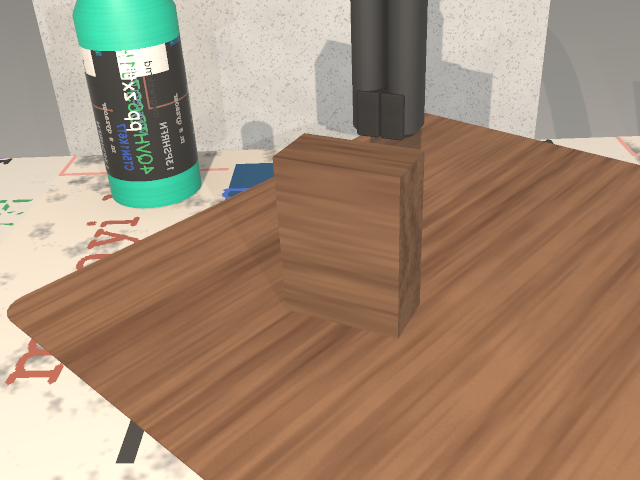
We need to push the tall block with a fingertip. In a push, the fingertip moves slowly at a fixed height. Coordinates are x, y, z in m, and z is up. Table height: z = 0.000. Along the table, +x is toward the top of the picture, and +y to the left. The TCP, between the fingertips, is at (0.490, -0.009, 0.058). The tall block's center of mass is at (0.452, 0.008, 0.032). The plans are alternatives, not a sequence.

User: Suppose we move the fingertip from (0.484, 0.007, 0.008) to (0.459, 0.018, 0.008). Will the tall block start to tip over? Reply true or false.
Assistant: false

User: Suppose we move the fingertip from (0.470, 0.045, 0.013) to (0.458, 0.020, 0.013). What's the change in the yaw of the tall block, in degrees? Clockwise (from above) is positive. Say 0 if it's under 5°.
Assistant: 0

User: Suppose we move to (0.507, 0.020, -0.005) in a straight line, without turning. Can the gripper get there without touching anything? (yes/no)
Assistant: no

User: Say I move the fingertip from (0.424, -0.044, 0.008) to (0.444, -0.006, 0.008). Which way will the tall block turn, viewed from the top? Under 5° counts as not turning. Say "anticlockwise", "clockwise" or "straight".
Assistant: straight

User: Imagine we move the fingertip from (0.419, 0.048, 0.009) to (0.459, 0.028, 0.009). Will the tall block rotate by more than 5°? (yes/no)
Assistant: yes

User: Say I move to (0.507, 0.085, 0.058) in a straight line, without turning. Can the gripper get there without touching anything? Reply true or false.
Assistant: true

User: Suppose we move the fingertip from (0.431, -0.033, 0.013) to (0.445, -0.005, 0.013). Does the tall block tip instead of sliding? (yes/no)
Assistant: no

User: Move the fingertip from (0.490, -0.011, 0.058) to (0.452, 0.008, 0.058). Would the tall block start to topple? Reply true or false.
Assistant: true

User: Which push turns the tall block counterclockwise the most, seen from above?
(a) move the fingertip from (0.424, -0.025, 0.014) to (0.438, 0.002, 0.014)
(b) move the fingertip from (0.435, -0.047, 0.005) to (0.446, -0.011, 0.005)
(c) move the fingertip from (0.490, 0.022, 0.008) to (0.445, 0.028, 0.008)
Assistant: (c)

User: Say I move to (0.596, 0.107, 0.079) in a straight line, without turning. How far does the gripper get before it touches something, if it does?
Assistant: About 0.111 m

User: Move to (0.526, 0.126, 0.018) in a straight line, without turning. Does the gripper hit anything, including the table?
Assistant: No.
